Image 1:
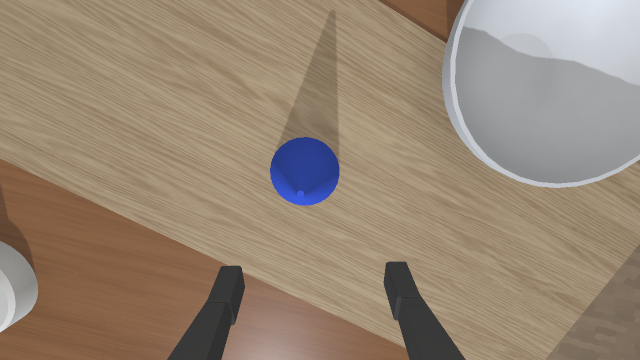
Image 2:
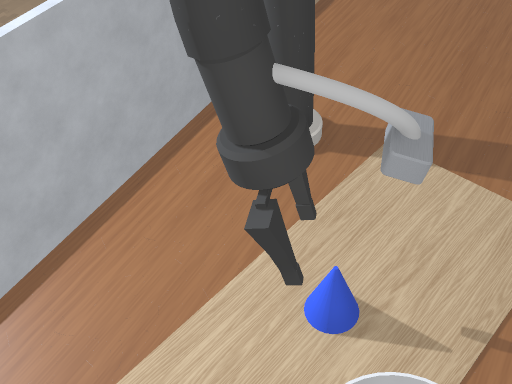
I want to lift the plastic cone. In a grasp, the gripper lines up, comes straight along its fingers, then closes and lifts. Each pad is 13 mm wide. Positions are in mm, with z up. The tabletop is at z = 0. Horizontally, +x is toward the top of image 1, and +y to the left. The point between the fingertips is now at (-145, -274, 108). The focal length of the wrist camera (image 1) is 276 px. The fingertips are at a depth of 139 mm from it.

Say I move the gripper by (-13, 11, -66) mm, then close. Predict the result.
The fingers miss it, and close on air.

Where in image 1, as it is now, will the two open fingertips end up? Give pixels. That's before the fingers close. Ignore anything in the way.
(252, 244) and (347, 241)

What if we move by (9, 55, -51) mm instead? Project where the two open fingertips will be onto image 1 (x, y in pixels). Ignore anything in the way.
(179, 224) and (285, 222)

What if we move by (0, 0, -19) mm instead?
(252, 258) and (376, 255)

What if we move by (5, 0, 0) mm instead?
(243, 268) and (384, 264)

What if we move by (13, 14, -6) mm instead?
(218, 247) and (355, 244)
